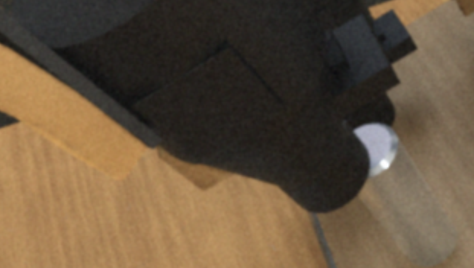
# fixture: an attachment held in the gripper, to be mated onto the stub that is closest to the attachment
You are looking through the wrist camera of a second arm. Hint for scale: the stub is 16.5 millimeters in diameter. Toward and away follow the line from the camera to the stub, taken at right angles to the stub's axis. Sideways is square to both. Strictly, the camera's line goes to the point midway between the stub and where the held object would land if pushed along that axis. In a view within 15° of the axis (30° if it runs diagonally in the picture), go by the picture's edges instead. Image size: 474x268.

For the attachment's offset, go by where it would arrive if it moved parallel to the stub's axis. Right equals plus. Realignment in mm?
10.2 mm

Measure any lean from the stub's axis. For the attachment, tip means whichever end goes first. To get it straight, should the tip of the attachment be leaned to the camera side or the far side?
Lean it 4° to the camera side.

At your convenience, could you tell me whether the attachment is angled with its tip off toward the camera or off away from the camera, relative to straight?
Away

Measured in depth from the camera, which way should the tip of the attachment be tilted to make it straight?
Toward the camera

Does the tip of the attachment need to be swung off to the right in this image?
No.

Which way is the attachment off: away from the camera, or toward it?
toward

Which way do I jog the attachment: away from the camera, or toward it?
away
